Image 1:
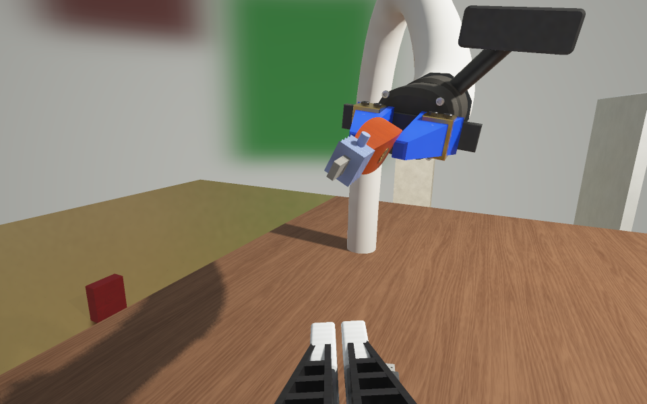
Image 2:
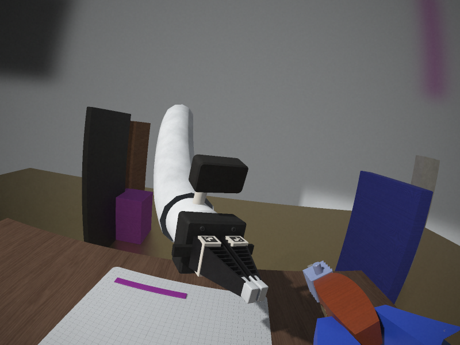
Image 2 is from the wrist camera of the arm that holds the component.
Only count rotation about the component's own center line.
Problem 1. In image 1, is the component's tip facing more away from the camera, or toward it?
Toward
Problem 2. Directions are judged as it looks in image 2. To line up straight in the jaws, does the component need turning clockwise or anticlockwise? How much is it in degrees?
Clockwise, 22 degrees
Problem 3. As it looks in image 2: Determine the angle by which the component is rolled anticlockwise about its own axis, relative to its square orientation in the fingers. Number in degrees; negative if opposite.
+22
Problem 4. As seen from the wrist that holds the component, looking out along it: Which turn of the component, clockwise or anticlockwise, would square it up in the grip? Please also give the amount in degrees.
Clockwise, 22 degrees
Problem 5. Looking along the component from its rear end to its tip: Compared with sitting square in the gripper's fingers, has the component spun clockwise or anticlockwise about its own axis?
Anticlockwise
